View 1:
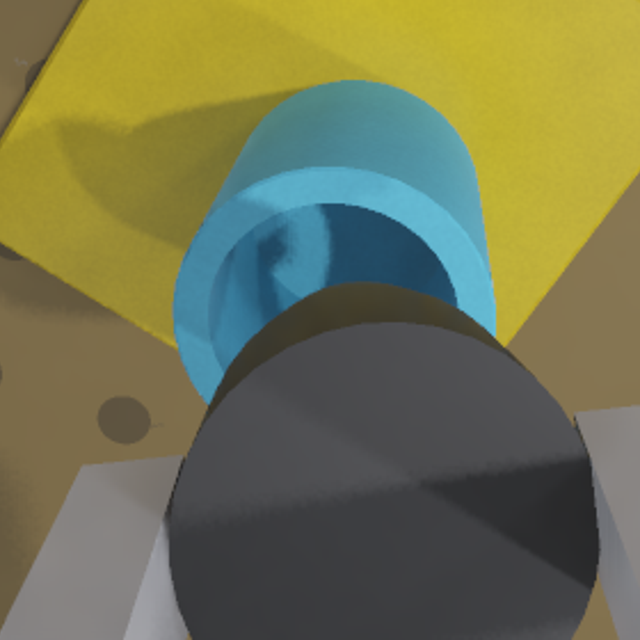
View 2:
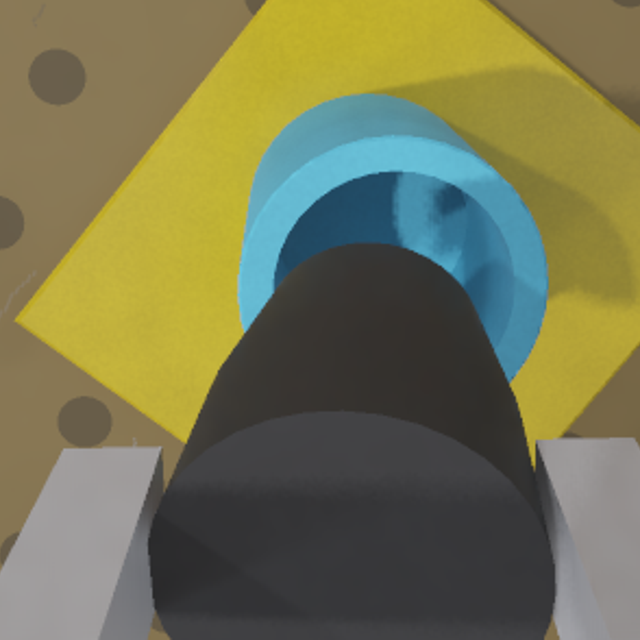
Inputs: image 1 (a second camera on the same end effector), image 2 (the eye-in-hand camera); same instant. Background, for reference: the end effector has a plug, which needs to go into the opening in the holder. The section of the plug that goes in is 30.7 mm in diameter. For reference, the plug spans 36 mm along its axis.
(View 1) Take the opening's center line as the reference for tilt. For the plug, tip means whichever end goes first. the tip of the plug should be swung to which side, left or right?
right
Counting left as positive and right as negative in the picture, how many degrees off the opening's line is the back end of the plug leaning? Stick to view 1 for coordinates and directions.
-5°
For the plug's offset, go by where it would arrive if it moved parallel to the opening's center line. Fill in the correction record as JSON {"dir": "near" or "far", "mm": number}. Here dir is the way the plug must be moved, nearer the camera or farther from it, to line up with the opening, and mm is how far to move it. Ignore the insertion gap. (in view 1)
{"dir": "far", "mm": 1.1}
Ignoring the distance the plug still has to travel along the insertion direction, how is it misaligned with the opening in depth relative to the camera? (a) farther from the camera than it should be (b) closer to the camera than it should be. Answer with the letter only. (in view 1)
b
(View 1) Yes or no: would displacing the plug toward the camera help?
No
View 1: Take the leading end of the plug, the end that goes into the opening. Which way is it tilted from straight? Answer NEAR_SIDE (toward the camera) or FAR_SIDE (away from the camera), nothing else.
FAR_SIDE
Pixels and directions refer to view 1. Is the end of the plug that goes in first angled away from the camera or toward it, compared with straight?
away
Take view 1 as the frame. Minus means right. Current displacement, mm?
-4.4 mm
